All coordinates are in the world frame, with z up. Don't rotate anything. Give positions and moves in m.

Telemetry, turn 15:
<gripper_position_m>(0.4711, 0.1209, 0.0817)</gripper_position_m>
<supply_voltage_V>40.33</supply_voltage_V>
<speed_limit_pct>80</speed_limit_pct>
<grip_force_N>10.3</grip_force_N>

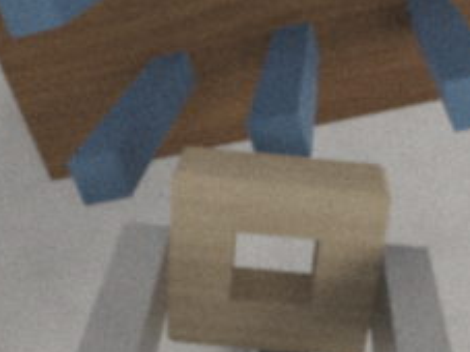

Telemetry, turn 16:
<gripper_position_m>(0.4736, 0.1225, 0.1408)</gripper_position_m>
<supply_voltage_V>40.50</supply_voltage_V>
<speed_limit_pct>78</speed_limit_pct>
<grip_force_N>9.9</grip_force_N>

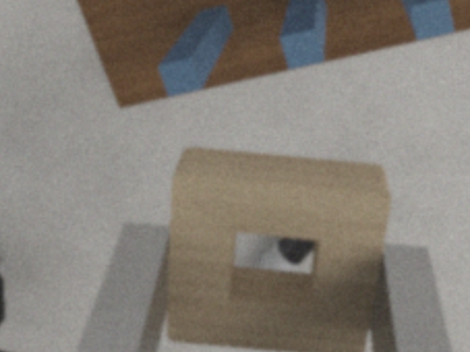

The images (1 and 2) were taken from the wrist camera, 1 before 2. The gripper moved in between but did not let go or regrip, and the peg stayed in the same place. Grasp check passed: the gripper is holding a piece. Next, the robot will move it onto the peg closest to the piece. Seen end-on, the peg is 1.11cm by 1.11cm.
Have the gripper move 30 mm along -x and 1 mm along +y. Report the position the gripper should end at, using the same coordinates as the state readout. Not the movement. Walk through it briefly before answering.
Now at (0.4736, 0.1225, 0.1408)
Move by (-0.0300, 0.0010, 0.0000)
x: 0.4736 - 0.0300 = 0.4436
y: 0.1225 + 0.0010 = 0.1235
z: 0.1408 + 0.0000 = 0.1408
Final answer: (0.4436, 0.1235, 0.1408)
